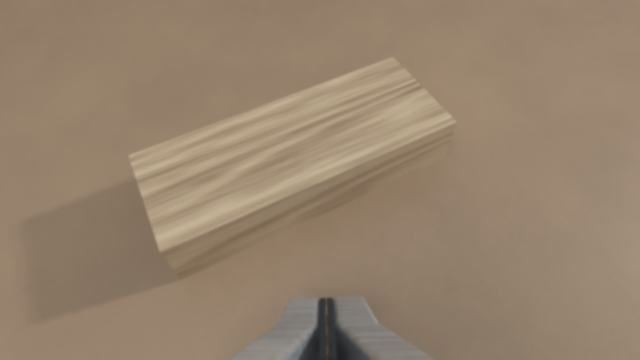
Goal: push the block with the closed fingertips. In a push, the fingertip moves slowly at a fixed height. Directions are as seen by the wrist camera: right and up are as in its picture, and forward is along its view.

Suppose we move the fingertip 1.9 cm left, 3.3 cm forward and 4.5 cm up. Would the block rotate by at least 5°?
Yes.
